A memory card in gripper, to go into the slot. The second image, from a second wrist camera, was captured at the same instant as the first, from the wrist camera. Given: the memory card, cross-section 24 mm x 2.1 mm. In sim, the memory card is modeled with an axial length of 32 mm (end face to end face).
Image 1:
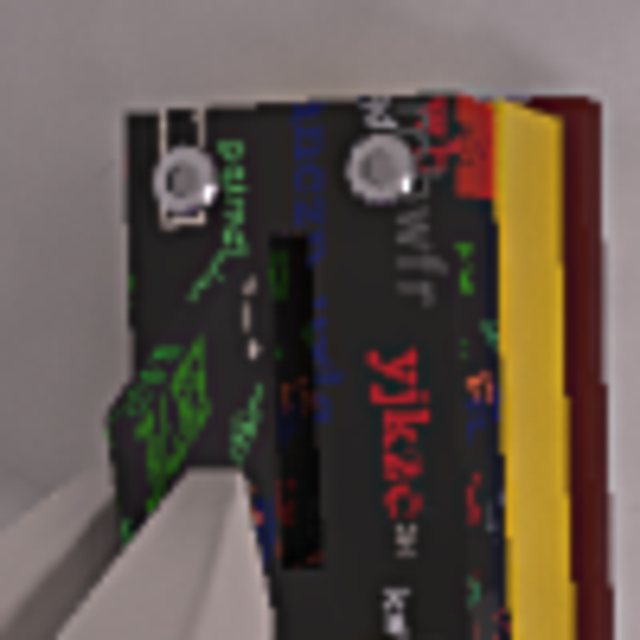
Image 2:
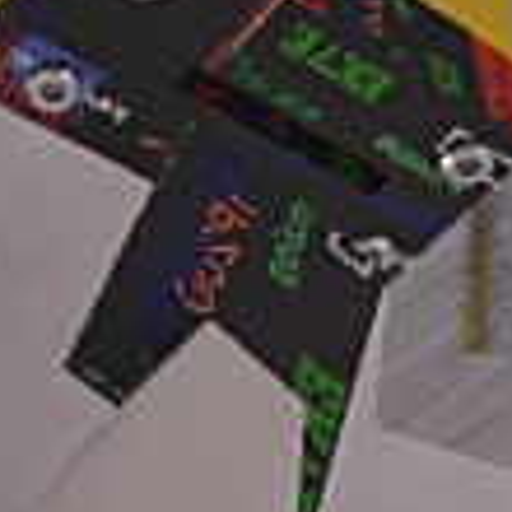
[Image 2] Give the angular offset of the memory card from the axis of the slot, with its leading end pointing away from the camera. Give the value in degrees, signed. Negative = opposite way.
5
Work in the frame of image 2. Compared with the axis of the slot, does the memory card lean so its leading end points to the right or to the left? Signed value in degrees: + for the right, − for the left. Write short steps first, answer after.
Leading end at (288, 202)
10 mm back along its center line: (259, 270)
If it were straight, that would be at (293, 278)
The difference has a component of 32.9 px to the left
At about 11.18 px/mm, that's 32.9 / 11.18 = 2.9 mm
Its back end leans asin(2.9 / 10) = 17° that way, so its leading end points to the right
Answer: 17
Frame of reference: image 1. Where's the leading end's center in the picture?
(250, 416)
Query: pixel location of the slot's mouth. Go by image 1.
(295, 402)
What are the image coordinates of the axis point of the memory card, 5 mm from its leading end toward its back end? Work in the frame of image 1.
(237, 442)
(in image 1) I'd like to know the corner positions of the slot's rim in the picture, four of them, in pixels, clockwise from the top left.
(269, 235), (311, 232), (324, 569), (282, 570)
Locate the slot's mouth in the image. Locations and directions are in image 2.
(285, 132)
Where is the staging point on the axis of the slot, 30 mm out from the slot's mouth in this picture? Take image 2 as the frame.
(302, 362)
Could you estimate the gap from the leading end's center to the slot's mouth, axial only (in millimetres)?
10.2
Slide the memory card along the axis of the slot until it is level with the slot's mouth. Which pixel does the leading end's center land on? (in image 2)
(284, 131)
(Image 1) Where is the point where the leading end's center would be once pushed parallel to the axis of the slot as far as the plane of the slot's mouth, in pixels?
(294, 406)
